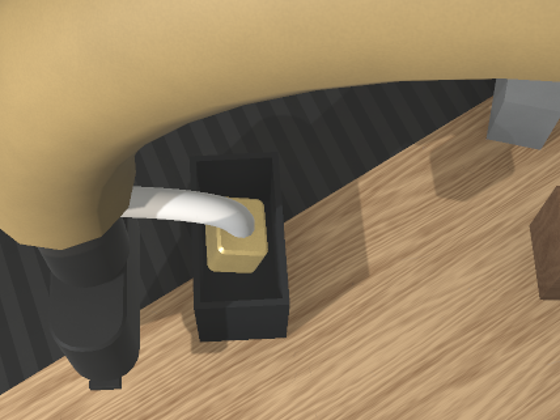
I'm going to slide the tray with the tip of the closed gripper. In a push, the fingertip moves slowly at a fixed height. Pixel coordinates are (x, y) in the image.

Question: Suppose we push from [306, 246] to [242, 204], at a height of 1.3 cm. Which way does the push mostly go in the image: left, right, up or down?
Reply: left

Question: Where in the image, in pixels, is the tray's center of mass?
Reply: [238, 251]

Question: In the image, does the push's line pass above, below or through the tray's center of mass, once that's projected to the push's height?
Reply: Above it

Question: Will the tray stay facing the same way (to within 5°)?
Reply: No.
